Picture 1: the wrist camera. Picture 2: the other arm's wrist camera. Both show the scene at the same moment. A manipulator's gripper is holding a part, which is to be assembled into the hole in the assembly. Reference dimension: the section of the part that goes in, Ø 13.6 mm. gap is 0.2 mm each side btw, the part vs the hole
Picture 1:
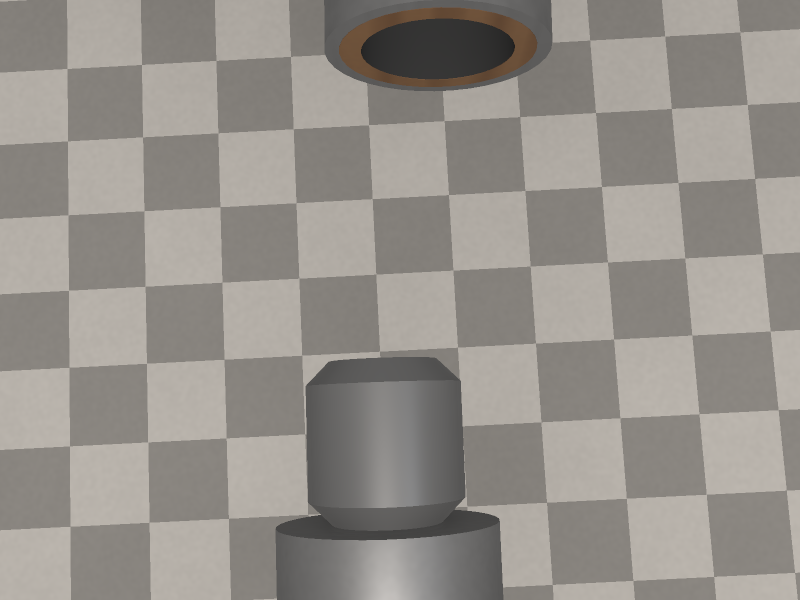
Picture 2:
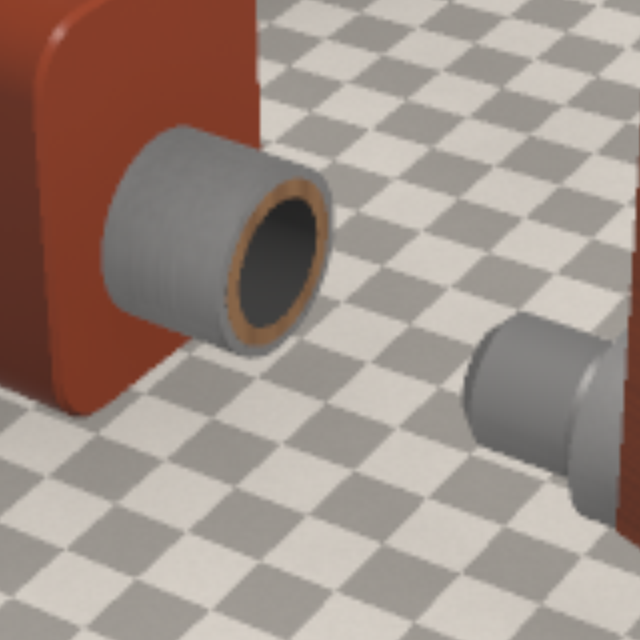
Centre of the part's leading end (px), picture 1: (382, 360)
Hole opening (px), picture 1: (437, 51)
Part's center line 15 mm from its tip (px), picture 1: (388, 534)
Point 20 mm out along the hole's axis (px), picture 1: (441, 266)
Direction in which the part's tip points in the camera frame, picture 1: [-0.04, -0.99, 0.11]
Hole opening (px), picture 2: (278, 262)
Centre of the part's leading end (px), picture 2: (487, 373)
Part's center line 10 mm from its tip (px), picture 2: (579, 406)
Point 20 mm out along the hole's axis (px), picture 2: (443, 321)
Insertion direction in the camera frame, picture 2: [-0.78, -0.24, 0.57]
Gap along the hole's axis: 28.3 mm
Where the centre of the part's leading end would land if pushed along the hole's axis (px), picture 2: (247, 285)
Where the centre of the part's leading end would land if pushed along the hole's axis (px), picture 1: (379, 51)
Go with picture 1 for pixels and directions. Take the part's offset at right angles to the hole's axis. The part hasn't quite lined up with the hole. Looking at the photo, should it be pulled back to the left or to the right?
It should be pulled back to the right.
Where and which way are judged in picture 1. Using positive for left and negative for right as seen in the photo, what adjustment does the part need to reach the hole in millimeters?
-5.3 mm
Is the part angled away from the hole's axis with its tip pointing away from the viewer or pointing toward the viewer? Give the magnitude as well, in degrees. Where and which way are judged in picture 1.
0°
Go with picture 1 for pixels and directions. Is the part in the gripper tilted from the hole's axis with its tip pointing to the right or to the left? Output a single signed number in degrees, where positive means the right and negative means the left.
-1
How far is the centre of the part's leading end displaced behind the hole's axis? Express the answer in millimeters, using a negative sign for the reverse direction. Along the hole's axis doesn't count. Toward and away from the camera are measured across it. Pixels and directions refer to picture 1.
-0.1
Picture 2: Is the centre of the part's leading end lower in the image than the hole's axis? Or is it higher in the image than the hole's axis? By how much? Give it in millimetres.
Lower, 3.2 mm
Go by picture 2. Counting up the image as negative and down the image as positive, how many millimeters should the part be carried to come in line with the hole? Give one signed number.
-3.2 mm
